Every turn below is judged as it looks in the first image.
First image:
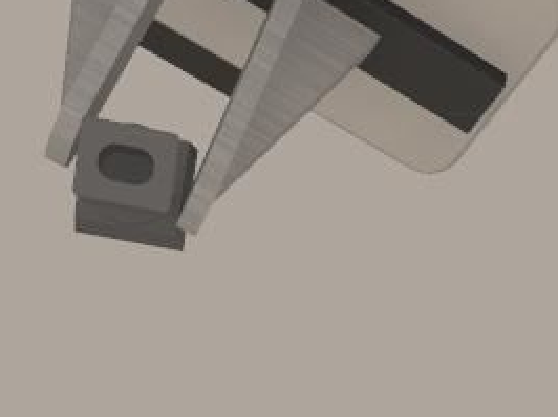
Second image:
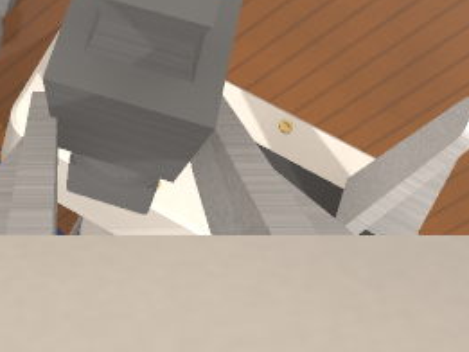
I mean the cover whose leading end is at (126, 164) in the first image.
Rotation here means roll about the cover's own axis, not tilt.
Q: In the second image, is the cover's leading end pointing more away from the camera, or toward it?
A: Away
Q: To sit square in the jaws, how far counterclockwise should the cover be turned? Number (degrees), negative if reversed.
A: -17
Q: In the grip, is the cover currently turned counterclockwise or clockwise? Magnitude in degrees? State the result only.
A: Counterclockwise, 17°
